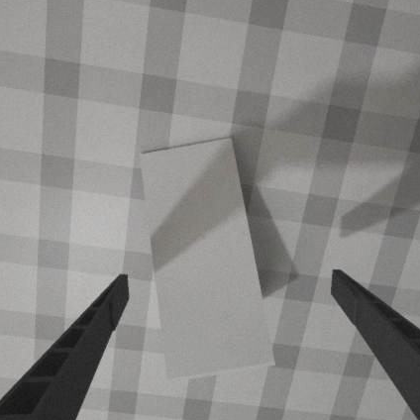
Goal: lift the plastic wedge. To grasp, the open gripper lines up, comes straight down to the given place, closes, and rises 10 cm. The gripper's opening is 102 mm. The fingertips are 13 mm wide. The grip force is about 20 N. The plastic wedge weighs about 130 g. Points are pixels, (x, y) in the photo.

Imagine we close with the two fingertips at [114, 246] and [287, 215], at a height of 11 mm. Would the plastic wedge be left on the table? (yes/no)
no
